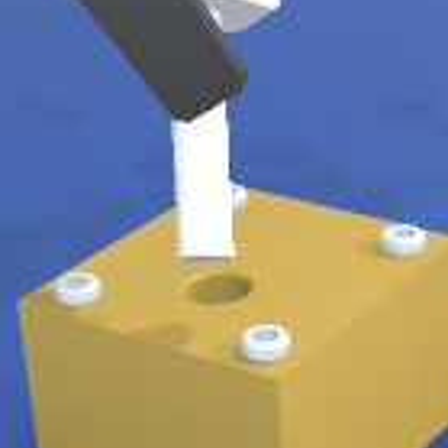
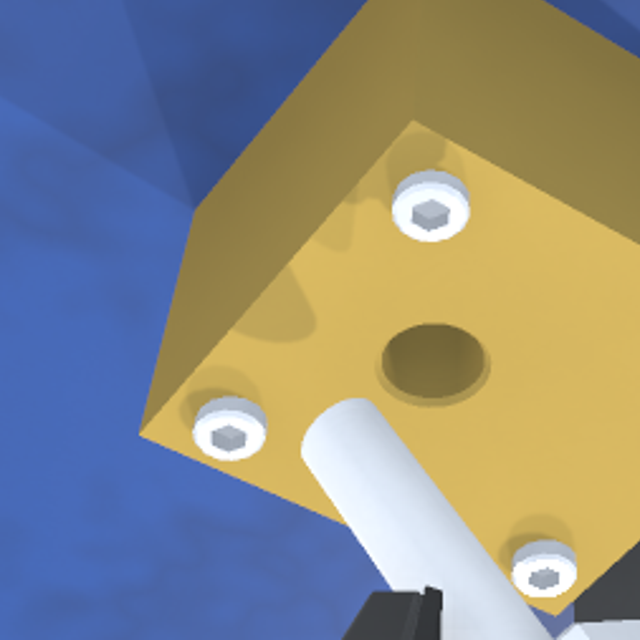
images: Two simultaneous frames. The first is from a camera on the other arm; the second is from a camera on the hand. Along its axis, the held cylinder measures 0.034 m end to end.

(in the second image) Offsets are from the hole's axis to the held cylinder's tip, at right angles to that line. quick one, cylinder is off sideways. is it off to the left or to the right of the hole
to the left
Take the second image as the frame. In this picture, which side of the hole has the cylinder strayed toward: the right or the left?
It has strayed toward the left.
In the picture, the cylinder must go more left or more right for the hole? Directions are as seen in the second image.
More right
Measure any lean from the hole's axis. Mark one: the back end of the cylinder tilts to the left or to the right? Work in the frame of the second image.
right
